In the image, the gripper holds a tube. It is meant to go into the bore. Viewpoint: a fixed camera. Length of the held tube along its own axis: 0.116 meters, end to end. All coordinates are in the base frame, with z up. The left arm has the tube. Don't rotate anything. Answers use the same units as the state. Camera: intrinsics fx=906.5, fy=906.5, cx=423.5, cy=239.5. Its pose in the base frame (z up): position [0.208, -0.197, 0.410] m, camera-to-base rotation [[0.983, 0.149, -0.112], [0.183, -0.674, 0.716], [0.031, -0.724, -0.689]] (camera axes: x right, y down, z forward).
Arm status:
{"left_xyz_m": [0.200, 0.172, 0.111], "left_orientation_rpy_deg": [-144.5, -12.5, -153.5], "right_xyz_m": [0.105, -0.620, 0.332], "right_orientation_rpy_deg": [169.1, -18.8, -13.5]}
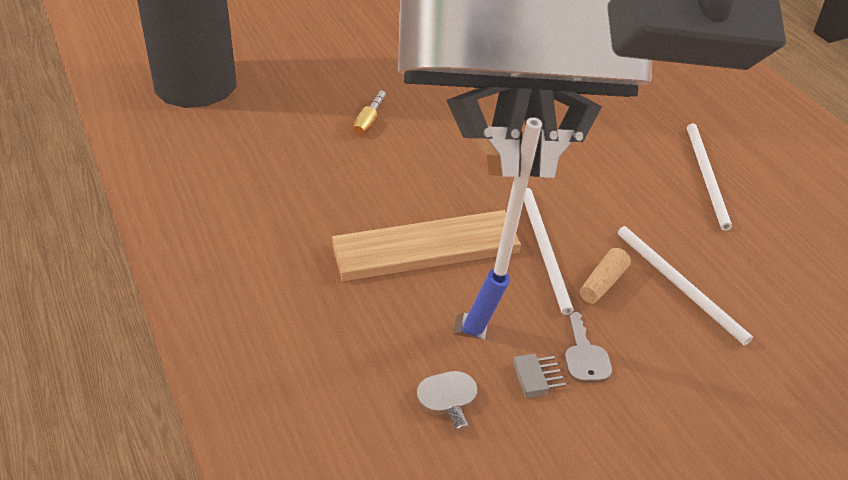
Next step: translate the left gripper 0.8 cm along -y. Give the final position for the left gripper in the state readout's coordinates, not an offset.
[0.200, 0.164, 0.111]
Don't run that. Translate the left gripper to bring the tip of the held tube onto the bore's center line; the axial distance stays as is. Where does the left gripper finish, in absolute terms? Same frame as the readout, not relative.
[0.200, 0.168, 0.111]
